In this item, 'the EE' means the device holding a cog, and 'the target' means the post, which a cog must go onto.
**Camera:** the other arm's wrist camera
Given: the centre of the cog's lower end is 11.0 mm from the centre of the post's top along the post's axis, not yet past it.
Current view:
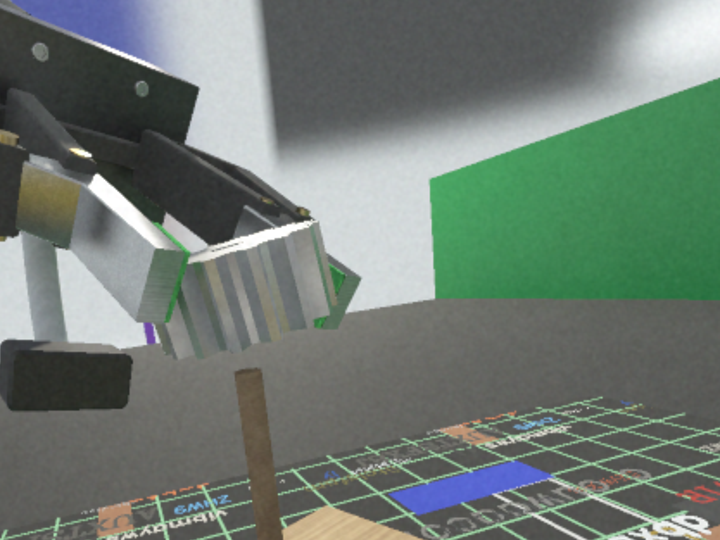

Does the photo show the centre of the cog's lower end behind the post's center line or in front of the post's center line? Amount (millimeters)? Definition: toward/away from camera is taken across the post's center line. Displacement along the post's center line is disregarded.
Hard to tell from this view: somewhere between 4.0 mm in front and 6.0 mm behind. I'd look again from closer, or from another side.
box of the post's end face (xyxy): [234, 367, 261, 374]
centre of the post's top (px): (247, 370)
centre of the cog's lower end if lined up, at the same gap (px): (241, 325)

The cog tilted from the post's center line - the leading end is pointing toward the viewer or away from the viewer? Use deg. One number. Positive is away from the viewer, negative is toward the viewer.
7.1

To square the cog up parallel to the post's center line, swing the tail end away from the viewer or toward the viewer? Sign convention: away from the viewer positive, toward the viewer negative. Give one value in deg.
7.1
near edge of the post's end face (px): (248, 373)
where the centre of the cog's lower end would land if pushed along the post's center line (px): (255, 371)
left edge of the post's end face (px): (234, 372)

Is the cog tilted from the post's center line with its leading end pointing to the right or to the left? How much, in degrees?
right, 8.8°

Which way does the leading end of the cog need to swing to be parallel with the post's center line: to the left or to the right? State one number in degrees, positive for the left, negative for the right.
8.8

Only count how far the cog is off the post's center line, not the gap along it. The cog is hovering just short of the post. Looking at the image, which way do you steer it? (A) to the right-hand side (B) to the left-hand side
B

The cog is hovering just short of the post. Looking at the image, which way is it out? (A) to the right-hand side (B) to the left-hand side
A
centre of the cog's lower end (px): (249, 325)
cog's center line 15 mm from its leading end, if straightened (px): (241, 259)
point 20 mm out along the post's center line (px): (236, 287)
